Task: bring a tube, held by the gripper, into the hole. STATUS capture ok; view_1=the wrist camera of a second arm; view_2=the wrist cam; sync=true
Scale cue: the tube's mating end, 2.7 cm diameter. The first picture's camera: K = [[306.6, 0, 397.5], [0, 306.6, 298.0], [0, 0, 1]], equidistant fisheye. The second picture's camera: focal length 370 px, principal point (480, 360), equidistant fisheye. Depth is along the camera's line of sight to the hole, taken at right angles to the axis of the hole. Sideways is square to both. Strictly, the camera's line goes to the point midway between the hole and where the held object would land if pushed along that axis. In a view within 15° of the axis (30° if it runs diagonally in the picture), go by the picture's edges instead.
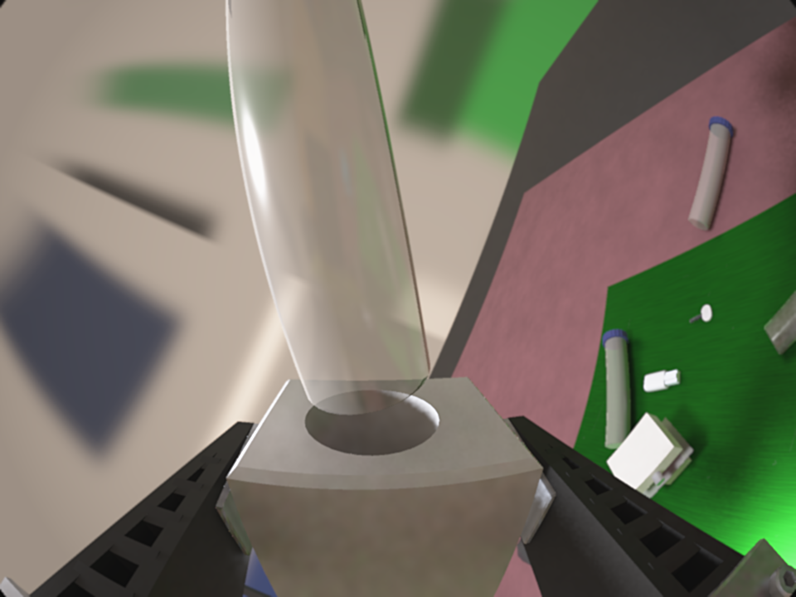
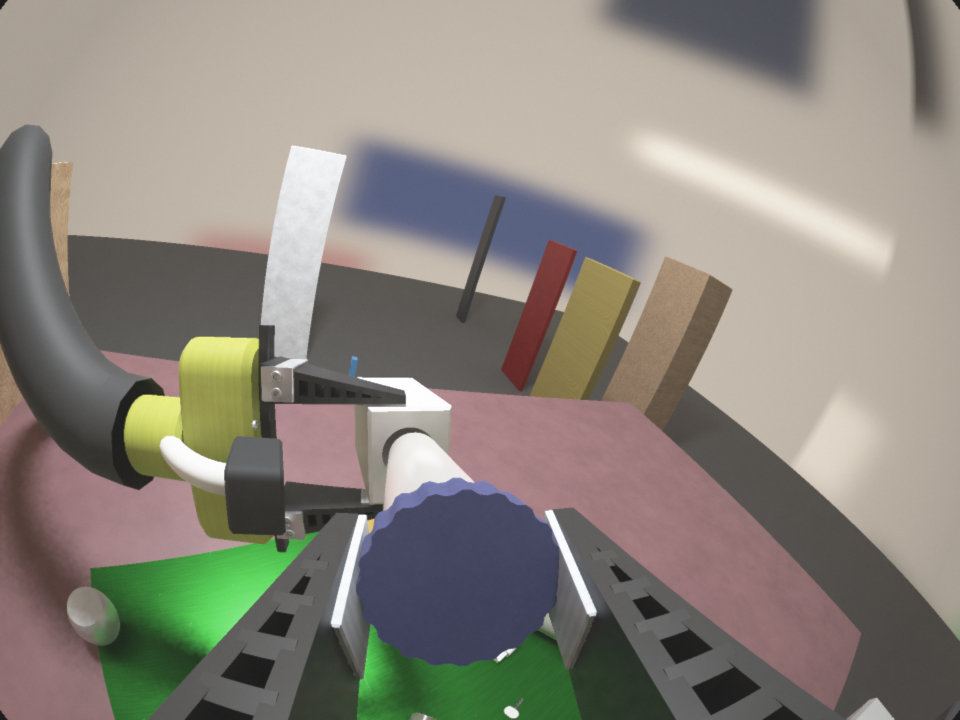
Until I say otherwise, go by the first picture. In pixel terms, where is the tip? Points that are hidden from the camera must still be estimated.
(367, 377)
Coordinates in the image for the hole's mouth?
(371, 416)
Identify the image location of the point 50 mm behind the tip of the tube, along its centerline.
(312, 131)
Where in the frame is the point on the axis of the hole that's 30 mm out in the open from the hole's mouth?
(370, 279)
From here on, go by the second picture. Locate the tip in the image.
(414, 458)
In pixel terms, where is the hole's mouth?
(409, 453)
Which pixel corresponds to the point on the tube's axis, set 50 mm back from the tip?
(422, 479)
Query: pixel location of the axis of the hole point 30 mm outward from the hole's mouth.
(423, 475)
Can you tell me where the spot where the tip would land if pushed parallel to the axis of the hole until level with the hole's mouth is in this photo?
(410, 452)
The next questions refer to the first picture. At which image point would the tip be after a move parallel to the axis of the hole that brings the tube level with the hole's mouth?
(368, 415)
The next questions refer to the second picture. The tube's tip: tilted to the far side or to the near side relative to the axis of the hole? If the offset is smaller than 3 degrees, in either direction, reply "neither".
Far side
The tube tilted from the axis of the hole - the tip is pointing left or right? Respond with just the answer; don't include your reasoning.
Right
